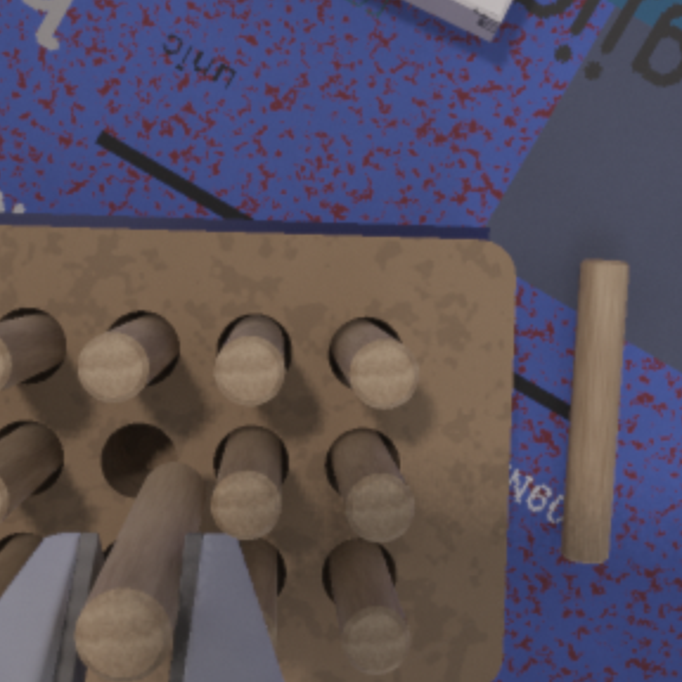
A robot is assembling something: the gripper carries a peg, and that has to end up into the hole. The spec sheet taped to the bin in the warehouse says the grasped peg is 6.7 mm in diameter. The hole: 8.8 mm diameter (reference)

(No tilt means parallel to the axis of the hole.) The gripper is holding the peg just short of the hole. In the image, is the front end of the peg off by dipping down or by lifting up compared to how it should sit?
up
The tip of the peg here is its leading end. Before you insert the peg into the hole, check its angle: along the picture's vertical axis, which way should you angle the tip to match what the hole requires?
Down
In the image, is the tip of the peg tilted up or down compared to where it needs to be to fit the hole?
up
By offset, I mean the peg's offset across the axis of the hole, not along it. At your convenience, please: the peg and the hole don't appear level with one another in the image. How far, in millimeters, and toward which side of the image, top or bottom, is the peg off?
Toward the bottom, 1.4 mm
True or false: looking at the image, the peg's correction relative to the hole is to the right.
False
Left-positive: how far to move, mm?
5.1 mm
